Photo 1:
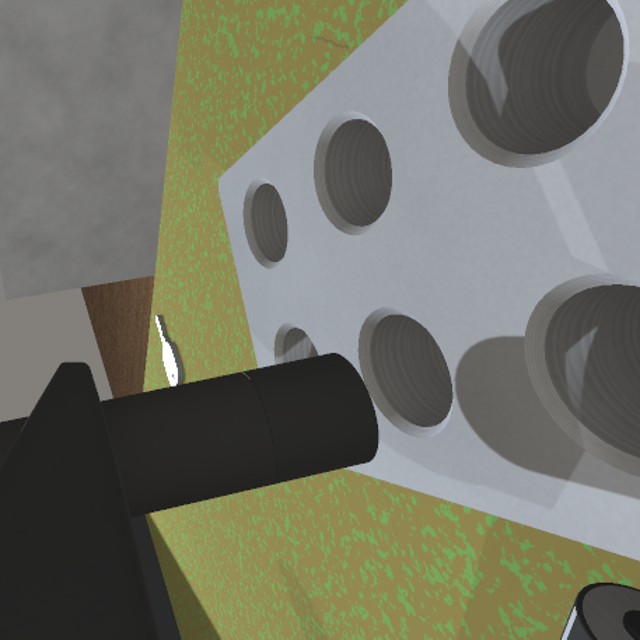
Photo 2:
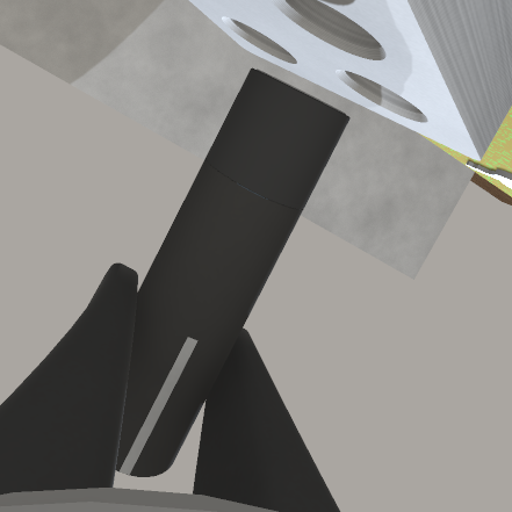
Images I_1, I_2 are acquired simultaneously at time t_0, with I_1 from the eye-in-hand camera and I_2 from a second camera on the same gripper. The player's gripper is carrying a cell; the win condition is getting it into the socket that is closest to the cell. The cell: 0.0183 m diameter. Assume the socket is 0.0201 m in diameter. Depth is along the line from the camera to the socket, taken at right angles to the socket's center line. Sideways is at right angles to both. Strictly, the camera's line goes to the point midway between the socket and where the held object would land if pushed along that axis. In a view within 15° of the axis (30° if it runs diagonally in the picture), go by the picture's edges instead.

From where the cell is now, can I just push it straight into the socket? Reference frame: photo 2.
Not yet. Swing the cell's tail end 4° left and 6° closer to the camera, pivoting on its tip. Shift the cell 0.21 cm left and 0.30 cm farther from the camera. Then slide it straight in.
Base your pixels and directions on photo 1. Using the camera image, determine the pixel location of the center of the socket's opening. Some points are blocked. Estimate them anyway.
(400, 371)
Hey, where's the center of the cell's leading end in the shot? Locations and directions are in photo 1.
(348, 405)
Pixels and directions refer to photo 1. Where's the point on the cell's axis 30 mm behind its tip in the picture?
(176, 443)
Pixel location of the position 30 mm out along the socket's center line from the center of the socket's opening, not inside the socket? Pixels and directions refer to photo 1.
(245, 407)
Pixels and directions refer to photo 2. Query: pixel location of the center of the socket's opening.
(325, 25)
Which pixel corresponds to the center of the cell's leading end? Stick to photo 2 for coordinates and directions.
(300, 91)
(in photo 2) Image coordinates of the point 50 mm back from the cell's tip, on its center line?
(166, 356)
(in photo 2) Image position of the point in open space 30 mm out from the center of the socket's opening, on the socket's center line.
(236, 175)
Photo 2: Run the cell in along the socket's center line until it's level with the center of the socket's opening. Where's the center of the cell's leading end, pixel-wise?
(338, 27)
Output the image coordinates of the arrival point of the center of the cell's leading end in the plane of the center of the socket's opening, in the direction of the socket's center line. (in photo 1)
(411, 390)
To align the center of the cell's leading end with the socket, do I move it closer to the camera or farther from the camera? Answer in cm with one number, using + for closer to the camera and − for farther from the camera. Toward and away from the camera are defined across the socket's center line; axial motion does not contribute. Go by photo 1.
-0.10
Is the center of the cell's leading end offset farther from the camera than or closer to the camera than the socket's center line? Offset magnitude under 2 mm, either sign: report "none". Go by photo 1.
none
